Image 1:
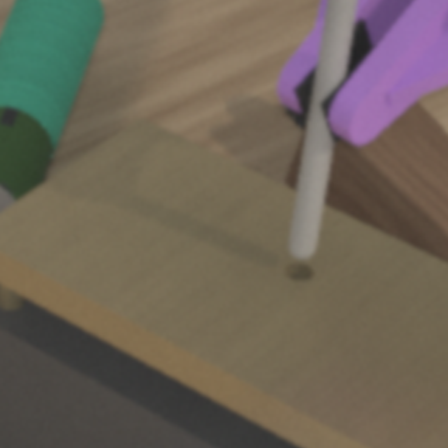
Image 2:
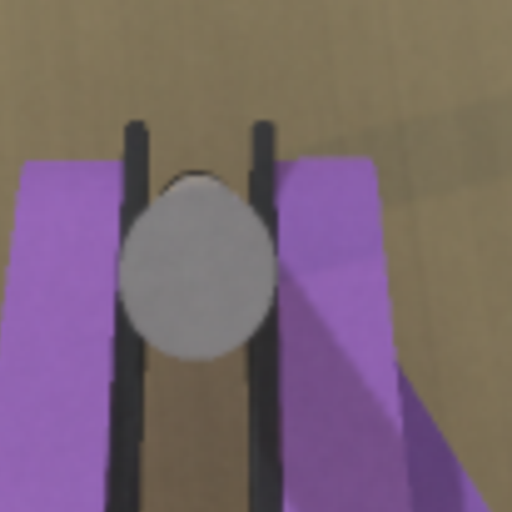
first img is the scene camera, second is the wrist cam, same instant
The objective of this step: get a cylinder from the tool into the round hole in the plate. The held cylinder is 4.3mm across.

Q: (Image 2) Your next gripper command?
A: It's lined up and straight, so push it straight in.

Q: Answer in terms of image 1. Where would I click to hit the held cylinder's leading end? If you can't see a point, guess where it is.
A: [300, 256]

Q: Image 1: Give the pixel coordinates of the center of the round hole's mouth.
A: [298, 271]

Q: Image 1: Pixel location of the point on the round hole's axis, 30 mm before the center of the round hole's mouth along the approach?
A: [324, 116]

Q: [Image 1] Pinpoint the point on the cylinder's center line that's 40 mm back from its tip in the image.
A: [335, 42]

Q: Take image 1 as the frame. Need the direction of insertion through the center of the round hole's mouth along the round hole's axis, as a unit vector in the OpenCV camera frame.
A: [0.04, 0.76, 0.65]

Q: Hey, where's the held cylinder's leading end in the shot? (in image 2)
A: [198, 215]

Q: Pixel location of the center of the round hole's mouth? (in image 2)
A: [195, 214]

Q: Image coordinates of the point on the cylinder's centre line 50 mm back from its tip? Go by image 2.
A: [198, 260]

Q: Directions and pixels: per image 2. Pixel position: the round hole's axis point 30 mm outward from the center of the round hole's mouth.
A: [193, 232]

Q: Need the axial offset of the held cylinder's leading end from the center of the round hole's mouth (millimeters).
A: 3 mm

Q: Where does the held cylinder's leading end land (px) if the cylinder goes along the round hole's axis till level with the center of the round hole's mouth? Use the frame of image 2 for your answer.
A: [198, 214]

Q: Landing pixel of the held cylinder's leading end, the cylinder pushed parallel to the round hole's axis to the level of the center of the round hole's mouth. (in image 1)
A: [297, 271]
